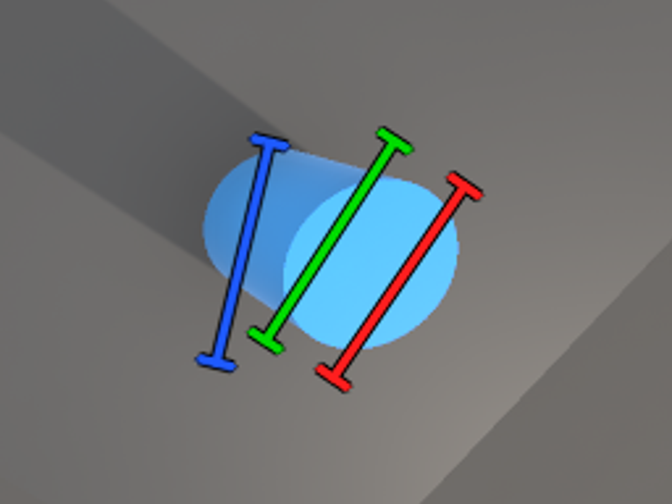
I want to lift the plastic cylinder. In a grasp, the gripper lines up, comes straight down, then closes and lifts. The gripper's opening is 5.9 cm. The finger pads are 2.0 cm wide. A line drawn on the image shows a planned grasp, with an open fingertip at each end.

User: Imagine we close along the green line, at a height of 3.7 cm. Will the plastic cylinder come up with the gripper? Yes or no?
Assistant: Yes
